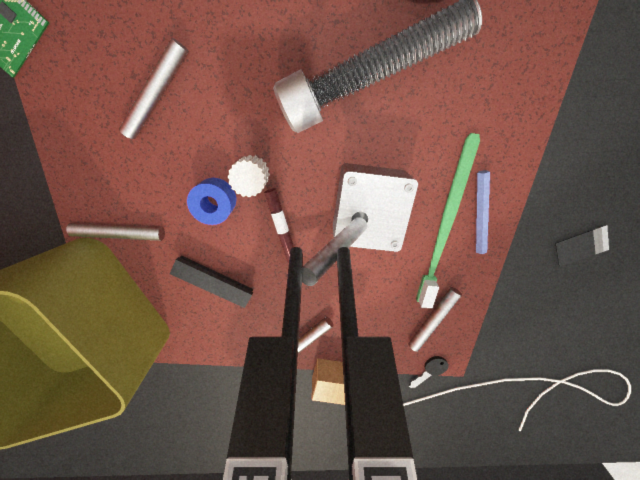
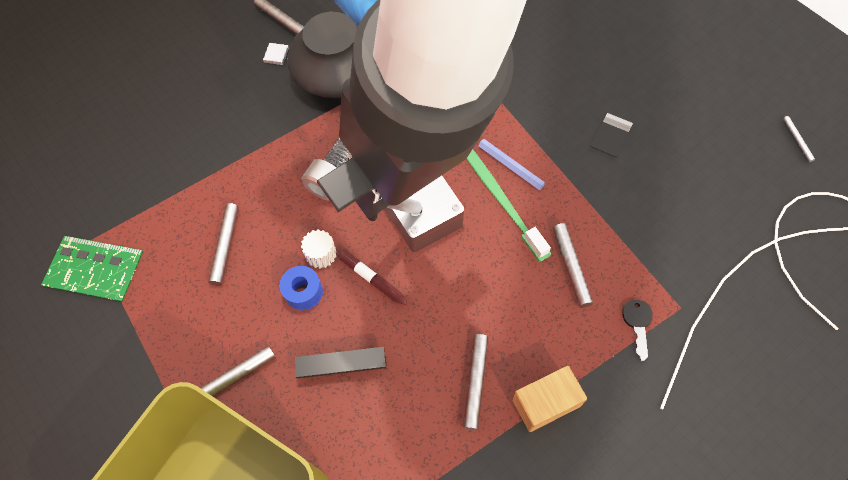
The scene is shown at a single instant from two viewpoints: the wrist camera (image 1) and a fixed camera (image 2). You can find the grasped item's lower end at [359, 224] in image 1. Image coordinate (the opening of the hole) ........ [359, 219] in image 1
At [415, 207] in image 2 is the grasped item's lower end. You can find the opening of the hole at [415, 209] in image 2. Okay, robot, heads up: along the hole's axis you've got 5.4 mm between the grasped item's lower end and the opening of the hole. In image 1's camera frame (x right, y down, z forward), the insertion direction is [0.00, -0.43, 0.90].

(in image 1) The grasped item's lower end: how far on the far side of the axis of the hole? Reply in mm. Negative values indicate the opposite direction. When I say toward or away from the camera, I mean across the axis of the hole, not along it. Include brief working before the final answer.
Image 1: tip at [359, 224], hole at [359, 219]
Image 2: tip at [415, 207], hole at [415, 209]
Let g be the gap along the axis, d the offset away from image 1's camera, and s the offset to the right in image 1
s ≈ -1.0 mm
In image 1 it looks 3.2 mm out along the axis: 0.39 g + 0.92 d + 0.01 s = 3.2
In image 2 it looks 1.2 mm out along the axis: 0.47 g - 0.56 d + 0.69 s = 1.2
Solving: g = 5.4 mm, d = 1.2 mm
=> 1.2

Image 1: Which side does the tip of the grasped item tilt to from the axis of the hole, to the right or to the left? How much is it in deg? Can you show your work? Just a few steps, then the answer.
Tip at [359, 224]
50 mm back along its center line: [323, 260]
If it were straight, that would be at [371, 262]
The difference has a component of 45.5 px to the left
At about 1.91 px/mm, that's 45.5 / 1.91 = 23.8 mm
Its tail end leans asin(23.8 / 50) = 28° that way, so its tip points to the right
=> 28 deg right

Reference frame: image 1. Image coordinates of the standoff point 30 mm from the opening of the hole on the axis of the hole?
[365, 238]

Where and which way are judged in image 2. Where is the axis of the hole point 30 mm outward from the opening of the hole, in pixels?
[413, 189]

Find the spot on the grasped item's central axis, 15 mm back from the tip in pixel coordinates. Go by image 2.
[407, 205]

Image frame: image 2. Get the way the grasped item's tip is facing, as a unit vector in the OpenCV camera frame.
[0.38, 0.07, 0.92]

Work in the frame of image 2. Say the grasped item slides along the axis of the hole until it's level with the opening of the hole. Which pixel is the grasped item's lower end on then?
[415, 210]

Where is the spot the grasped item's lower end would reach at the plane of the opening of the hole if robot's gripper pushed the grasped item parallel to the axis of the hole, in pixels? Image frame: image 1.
[358, 221]
